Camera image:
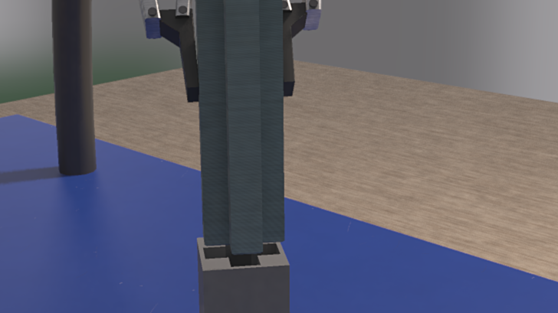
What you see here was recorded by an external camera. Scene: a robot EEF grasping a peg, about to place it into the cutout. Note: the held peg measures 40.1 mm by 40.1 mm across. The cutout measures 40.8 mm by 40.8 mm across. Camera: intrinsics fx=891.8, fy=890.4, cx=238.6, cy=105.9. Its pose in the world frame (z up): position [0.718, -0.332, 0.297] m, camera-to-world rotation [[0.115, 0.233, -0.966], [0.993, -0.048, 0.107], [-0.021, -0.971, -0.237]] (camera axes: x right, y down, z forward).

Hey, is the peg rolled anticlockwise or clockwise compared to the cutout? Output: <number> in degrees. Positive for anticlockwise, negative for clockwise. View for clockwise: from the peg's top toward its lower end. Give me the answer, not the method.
-1

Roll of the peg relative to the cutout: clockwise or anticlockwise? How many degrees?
1° clockwise

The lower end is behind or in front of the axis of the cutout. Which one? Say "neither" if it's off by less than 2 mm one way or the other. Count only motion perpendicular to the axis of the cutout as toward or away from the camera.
In front

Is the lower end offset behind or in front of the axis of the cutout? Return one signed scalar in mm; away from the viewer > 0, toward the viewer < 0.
-32

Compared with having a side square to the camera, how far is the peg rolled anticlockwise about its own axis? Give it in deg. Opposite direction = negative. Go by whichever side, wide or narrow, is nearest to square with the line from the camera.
5

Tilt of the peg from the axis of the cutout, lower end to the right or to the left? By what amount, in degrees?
0°

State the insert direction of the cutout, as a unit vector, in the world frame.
[0.00, 0.00, -1.00]

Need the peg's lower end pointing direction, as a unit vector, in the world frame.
[0.00, 0.00, -1.00]

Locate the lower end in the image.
[243, 239]

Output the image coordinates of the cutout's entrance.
[241, 250]

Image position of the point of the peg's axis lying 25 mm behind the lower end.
[242, 192]

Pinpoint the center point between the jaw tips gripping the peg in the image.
[240, 92]

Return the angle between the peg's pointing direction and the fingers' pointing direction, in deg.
43

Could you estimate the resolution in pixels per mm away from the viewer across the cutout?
0.7

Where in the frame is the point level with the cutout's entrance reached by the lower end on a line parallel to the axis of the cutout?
[244, 275]

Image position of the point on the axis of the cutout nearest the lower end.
[240, 216]
